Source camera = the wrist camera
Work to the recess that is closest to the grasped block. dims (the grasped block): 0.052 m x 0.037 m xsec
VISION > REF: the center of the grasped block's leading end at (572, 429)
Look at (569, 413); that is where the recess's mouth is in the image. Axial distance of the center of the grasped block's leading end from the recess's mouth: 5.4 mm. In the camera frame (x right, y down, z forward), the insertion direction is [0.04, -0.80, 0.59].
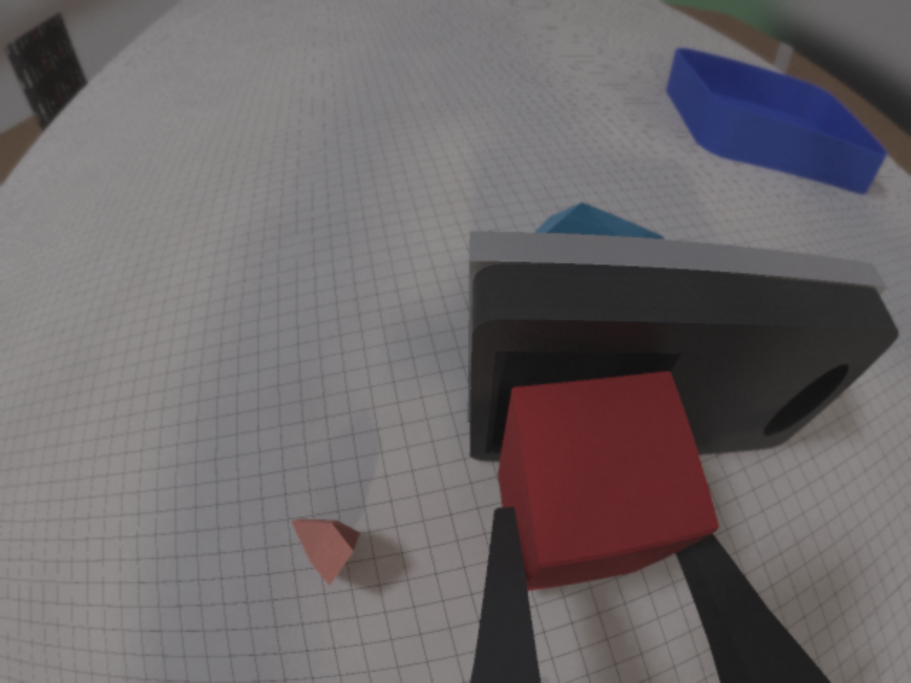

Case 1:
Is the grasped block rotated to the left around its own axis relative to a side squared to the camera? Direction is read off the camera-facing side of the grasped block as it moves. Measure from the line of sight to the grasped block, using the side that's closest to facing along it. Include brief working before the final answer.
Across its leading end, its midline runs from (506, 436) to (633, 421)
Square to the camera, that would run from (507, 443) to (636, 412)
So it's rolled about 16° to the right
Final answer: No
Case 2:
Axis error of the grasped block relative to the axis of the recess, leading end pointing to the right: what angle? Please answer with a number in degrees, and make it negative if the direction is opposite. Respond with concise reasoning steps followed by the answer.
Leading end at (572, 429)
30 mm back along its center line: (594, 539)
If it were straight, that would be at (580, 541)
The difference has a component of 14.1 px to the right
At about 4.16 px/mm, that's 14.1 / 4.16 = 3.4 mm
Its tail end leans asin(3.4 / 30) = 7° that way, so its leading end points to the left
Final answer: -7
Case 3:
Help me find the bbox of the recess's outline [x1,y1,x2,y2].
[491, 356, 671, 450]
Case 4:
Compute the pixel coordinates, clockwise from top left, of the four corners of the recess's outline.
(504, 356), (671, 358), (611, 449), (491, 450)
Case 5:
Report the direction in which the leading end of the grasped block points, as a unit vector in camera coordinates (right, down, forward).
[-0.08, -0.79, 0.60]
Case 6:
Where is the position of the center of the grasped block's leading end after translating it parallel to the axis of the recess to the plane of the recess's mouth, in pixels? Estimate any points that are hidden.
(570, 410)
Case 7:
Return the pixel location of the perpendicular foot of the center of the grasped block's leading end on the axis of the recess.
(570, 431)
